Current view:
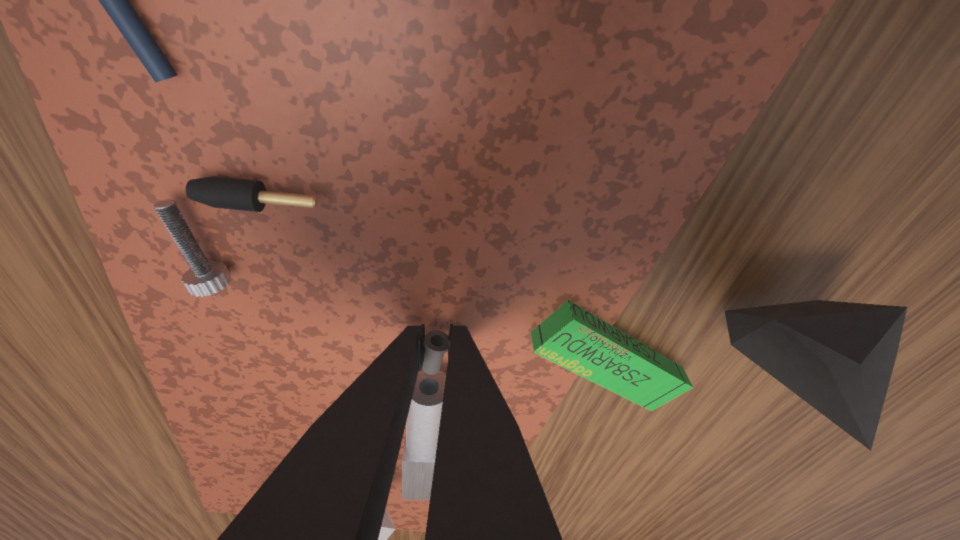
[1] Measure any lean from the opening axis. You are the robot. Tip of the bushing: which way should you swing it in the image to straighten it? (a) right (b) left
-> a
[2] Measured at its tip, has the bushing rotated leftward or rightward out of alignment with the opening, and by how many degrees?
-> Leftward, 7°
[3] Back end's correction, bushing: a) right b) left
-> b
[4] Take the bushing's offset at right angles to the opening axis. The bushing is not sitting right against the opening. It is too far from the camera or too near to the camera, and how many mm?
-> Too far from the camera, by 1.7 mm.
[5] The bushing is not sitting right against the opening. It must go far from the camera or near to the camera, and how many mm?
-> Near to the camera, by 1.7 mm.
